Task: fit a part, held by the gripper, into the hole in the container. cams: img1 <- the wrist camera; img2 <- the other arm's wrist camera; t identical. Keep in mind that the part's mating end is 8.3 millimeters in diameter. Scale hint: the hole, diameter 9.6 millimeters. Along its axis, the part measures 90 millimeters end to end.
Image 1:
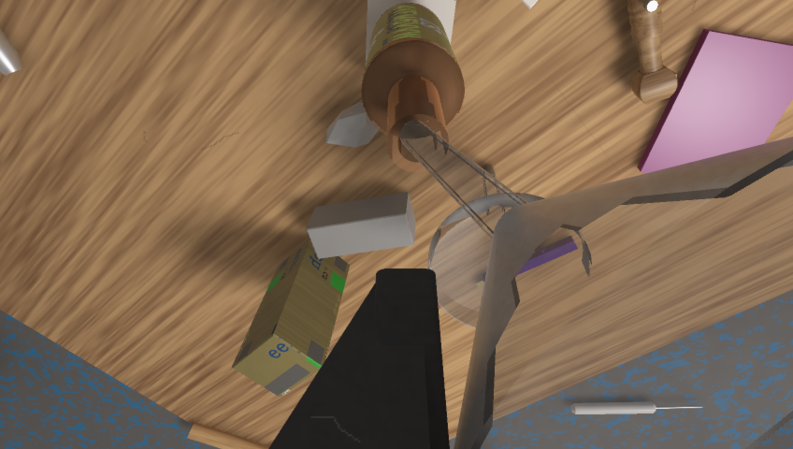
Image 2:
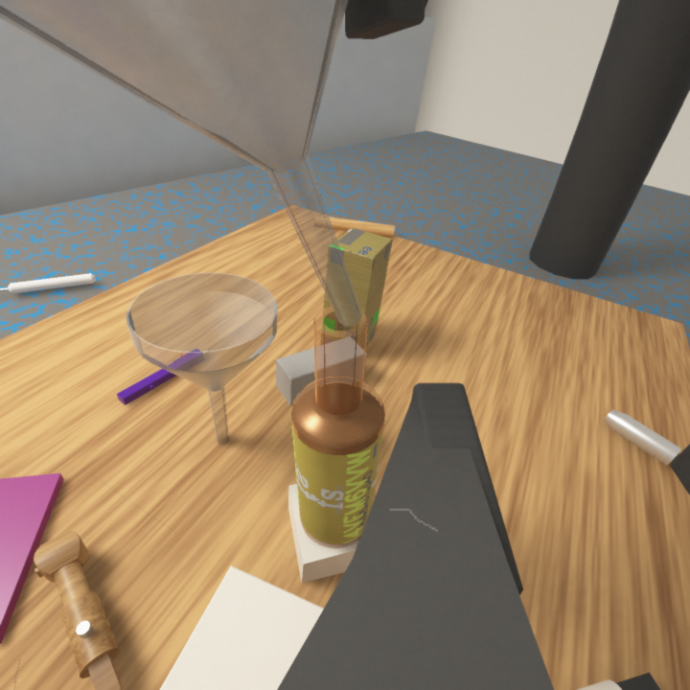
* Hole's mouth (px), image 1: [417, 144]
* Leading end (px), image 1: [413, 133]
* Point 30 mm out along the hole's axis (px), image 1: [423, 209]
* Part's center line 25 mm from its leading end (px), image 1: [463, 179]
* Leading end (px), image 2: [350, 317]
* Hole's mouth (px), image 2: [340, 320]
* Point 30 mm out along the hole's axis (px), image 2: [343, 216]
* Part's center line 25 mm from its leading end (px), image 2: [318, 240]
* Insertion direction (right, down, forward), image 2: [-0.03, 0.77, 0.64]
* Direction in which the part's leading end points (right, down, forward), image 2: [0.29, 0.64, 0.71]
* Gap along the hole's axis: 3.8 mm
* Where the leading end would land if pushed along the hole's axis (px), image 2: [350, 328]
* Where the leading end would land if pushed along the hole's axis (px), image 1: [412, 127]
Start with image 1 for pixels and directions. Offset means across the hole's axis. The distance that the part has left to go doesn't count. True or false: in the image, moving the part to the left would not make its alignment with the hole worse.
False
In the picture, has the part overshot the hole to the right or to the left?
It has overshot to the left.
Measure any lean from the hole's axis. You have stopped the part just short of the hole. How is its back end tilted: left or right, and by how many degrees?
Right, 20°
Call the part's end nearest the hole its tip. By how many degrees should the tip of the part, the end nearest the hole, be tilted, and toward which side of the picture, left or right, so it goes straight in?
20° to the right
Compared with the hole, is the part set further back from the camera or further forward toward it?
Further forward
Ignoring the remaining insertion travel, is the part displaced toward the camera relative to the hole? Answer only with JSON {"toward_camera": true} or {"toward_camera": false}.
{"toward_camera": true}
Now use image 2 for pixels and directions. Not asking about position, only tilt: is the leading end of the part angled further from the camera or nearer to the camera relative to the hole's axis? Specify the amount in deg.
9 degrees further
